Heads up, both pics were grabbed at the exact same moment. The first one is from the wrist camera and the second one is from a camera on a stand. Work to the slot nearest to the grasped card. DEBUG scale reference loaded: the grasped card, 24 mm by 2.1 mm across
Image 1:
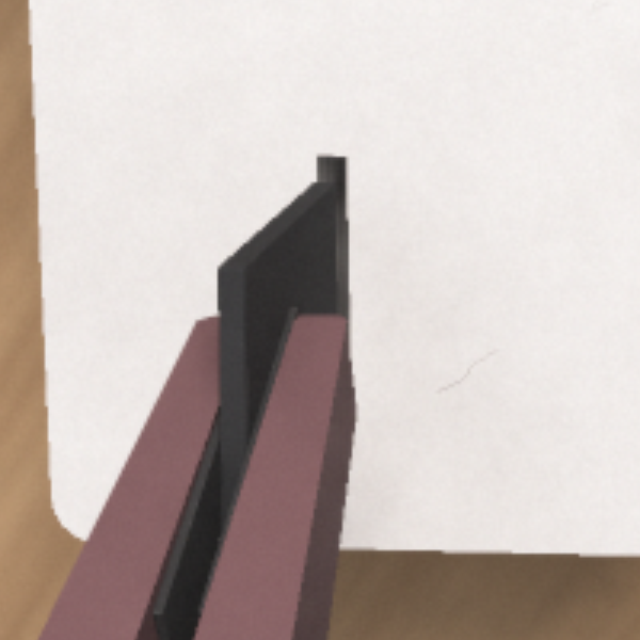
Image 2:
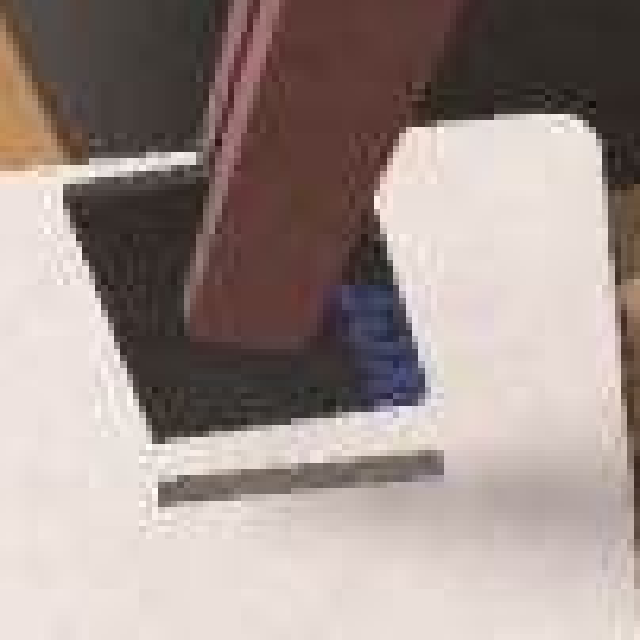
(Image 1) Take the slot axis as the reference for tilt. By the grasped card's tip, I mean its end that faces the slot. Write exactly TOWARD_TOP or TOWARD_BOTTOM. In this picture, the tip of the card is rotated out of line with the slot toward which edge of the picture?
TOWARD_BOTTOM

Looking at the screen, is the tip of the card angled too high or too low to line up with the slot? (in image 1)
Too low

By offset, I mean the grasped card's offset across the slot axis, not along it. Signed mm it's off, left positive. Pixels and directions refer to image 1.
-1 mm

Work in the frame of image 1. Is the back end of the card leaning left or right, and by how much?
Right, 2°

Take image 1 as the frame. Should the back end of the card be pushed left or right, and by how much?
Left, 2°

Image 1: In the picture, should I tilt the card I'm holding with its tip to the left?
No
